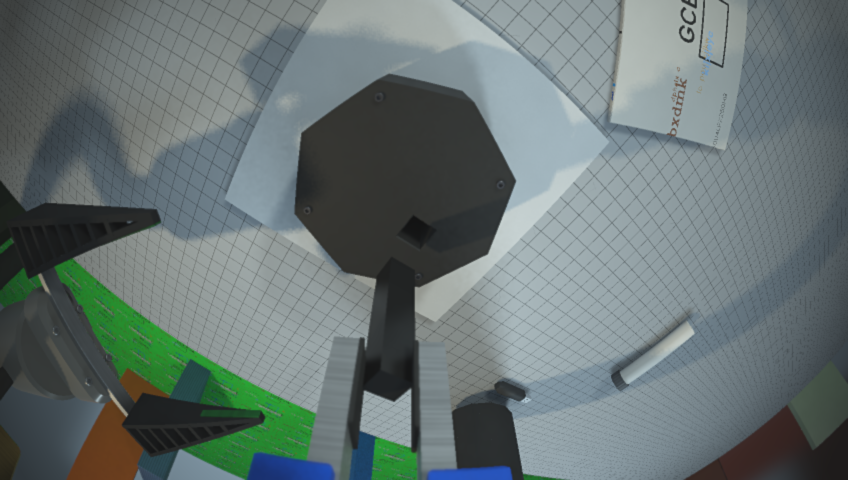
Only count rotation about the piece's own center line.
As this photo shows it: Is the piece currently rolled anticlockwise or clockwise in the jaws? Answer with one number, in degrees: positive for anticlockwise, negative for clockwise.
-31

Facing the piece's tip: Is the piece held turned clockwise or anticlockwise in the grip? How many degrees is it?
Anticlockwise, 31°
